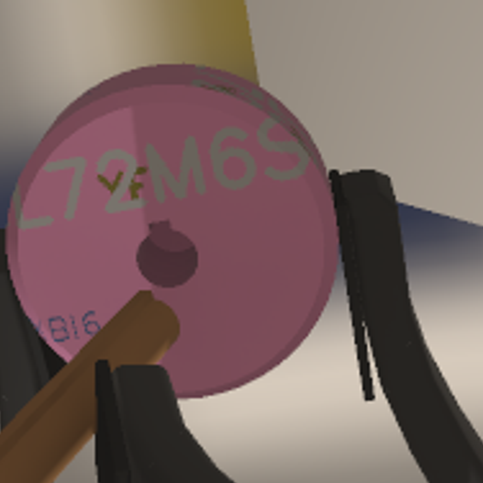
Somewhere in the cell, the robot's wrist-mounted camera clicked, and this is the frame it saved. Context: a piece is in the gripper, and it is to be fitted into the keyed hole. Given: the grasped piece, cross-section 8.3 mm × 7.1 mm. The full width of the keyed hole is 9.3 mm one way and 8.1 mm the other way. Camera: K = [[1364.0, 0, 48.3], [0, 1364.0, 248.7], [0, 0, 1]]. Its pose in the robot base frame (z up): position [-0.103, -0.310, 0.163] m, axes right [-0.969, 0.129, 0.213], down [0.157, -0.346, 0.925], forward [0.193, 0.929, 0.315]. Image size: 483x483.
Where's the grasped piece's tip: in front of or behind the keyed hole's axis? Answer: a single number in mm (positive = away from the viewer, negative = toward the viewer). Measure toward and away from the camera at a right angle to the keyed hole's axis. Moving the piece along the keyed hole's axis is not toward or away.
6.5
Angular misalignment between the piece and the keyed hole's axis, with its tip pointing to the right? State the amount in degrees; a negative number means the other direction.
18
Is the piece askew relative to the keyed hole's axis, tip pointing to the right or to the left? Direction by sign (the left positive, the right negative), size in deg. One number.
-18
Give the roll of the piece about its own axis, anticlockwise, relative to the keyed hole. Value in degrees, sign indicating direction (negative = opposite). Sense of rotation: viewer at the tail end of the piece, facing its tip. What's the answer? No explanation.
2
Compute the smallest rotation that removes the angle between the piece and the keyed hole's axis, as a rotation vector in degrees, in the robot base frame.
[4, 1, -21]
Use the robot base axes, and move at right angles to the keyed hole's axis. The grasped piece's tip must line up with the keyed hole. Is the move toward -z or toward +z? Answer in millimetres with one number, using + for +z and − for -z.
-6.1
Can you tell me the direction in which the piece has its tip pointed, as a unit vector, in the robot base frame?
[-0.37, 0.93, -0.03]
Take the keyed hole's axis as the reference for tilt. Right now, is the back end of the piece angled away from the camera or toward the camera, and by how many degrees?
Away from the camera, 12 degrees
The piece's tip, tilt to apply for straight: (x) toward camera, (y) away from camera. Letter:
y
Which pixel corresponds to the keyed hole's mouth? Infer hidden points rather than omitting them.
[167, 258]
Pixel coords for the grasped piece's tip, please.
[155, 322]
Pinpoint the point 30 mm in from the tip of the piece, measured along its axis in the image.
[43, 443]
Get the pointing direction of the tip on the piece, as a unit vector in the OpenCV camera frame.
[0.47, -0.41, 0.78]
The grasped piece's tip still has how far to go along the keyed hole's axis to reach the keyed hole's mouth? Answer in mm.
6.6 mm
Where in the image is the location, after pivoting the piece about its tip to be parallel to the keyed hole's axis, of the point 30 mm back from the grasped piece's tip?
[134, 424]
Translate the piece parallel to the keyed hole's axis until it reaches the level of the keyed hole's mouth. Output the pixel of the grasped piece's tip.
[159, 304]
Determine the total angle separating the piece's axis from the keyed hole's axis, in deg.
21°
